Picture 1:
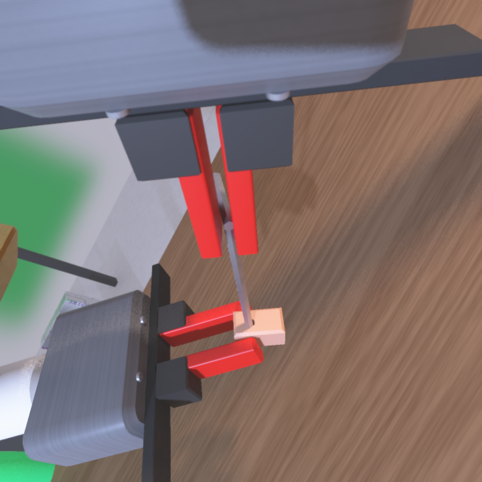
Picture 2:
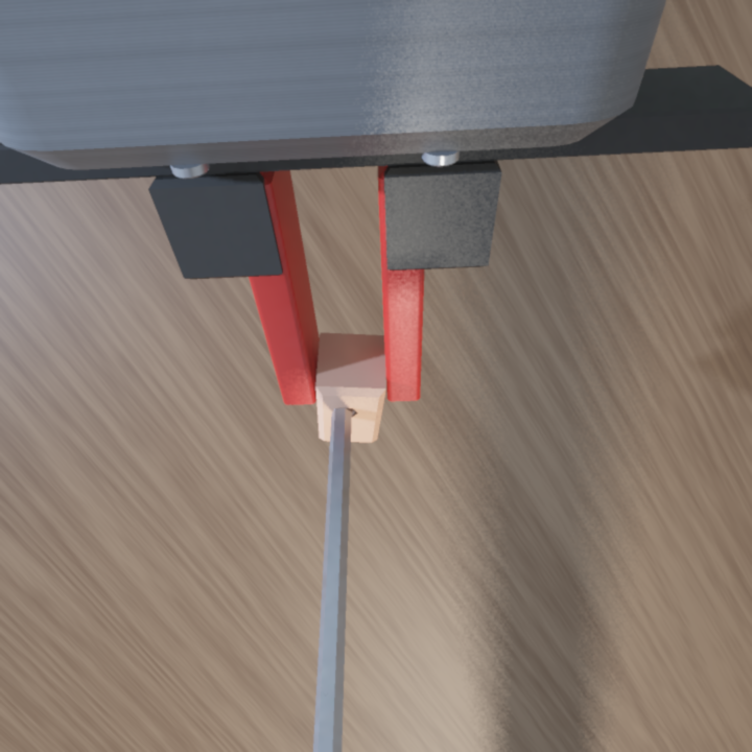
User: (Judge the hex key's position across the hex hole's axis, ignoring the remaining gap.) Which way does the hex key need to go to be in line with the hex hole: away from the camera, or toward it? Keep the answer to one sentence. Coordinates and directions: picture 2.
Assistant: It needs to go away from the camera.
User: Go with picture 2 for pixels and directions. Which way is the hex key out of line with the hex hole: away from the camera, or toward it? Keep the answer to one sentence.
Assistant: It is out of line toward the camera.
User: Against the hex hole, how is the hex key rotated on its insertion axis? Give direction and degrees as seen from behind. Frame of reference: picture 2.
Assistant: Anticlockwise 10°
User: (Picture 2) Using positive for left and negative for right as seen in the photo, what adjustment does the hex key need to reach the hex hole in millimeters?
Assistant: -1.2 mm
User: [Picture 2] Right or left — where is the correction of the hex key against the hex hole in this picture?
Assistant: Right
